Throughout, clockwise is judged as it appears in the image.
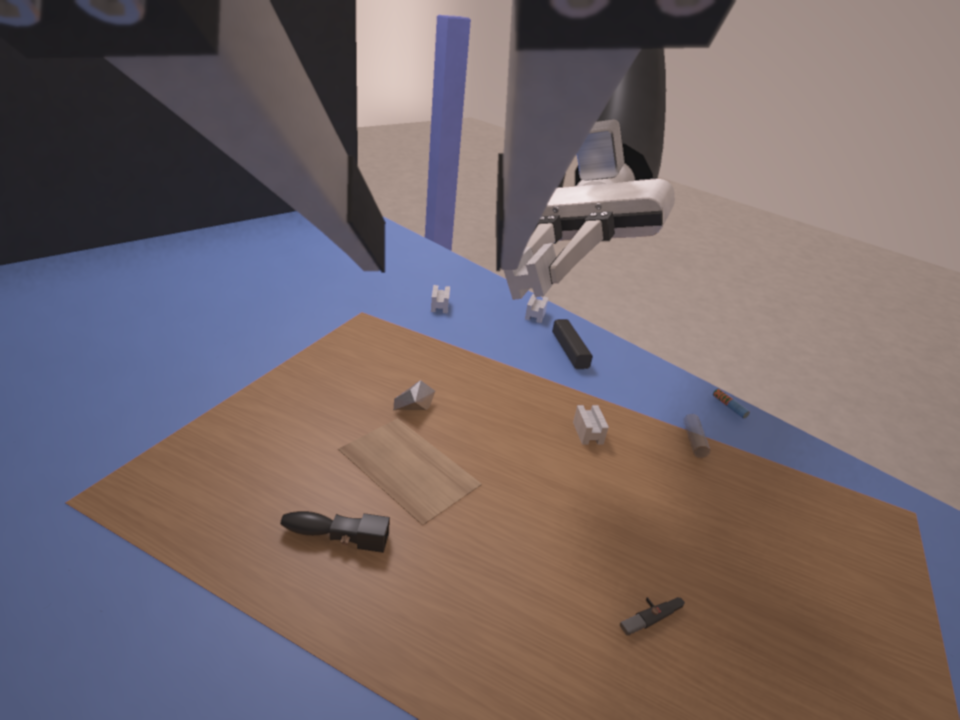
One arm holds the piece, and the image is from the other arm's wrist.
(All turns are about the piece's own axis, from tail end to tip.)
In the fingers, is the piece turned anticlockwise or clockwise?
anticlockwise
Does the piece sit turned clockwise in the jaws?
no
